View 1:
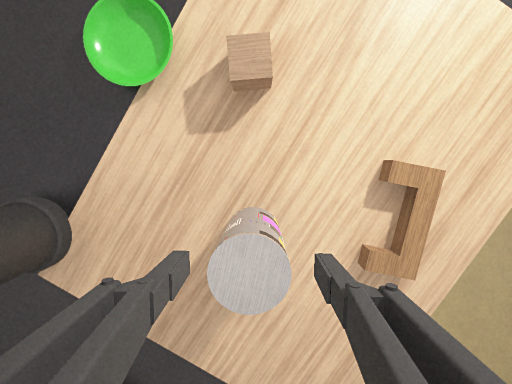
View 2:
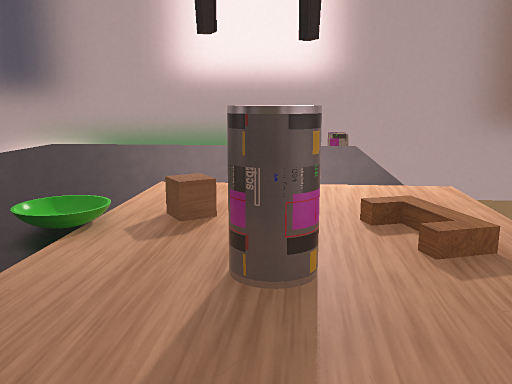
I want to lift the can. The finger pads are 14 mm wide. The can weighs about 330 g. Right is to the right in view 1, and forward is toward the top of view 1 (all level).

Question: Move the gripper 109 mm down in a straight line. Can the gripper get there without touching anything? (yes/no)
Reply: yes
